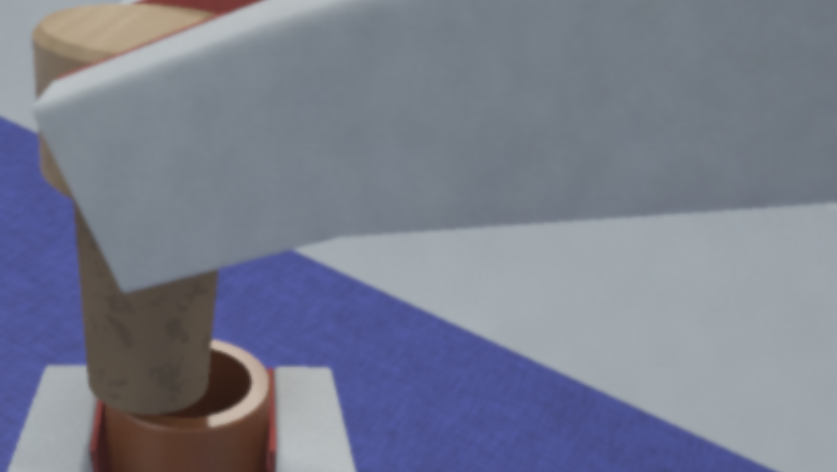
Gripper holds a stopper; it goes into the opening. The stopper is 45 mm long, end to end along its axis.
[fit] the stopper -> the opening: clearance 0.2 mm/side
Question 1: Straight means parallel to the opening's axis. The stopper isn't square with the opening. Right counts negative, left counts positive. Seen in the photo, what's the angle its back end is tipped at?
-2.3°
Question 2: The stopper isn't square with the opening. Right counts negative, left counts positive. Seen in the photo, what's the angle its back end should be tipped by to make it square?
2.3°
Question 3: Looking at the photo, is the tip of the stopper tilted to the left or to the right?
To the left.
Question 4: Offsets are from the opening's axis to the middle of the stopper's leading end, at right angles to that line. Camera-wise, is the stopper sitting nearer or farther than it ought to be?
nearer
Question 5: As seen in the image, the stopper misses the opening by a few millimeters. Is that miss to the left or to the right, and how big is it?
To the left, 6 mm
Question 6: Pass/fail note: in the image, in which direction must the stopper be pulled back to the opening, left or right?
Right
